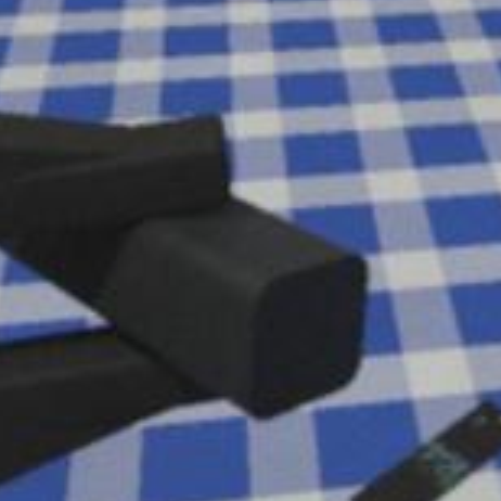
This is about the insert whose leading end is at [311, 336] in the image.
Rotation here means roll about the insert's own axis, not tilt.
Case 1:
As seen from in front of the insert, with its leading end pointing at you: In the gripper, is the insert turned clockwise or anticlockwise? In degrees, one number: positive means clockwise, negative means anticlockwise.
15
